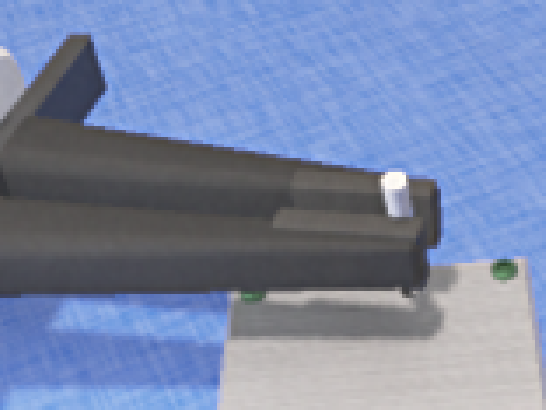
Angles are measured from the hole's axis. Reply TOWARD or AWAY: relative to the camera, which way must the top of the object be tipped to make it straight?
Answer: AWAY
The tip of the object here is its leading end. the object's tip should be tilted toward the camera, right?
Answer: yes
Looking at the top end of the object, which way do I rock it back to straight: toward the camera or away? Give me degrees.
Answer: Away from the camera, 13°
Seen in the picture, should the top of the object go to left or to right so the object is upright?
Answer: right
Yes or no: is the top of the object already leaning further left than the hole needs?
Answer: yes
